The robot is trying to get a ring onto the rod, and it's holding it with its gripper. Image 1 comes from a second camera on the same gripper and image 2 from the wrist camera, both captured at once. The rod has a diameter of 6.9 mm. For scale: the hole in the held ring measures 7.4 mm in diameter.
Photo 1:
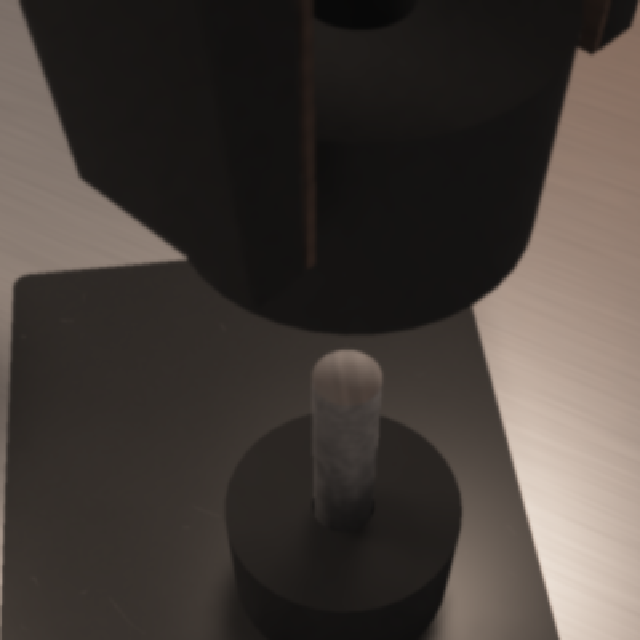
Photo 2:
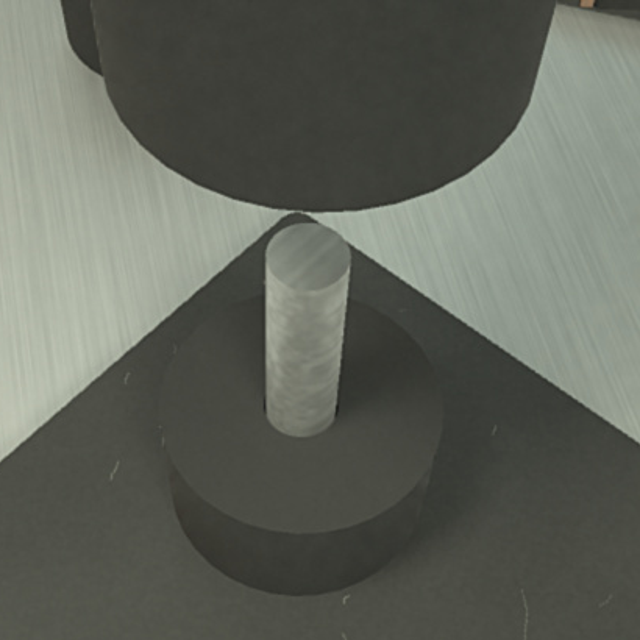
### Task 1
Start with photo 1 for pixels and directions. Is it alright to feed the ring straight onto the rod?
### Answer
Yes. It's lined up and straight, so guide it straight on.
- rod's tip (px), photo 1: [347, 377]
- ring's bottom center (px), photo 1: [352, 200]
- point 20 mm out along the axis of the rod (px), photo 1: [352, 210]
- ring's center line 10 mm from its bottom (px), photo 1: [356, 80]
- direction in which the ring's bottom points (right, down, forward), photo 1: [0.00, 0.47, 0.88]
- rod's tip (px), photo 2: [308, 256]
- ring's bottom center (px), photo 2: [318, 48]
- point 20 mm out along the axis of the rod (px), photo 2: [317, 60]
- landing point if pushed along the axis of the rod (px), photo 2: [308, 255]
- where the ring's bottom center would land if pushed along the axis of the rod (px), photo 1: [347, 377]
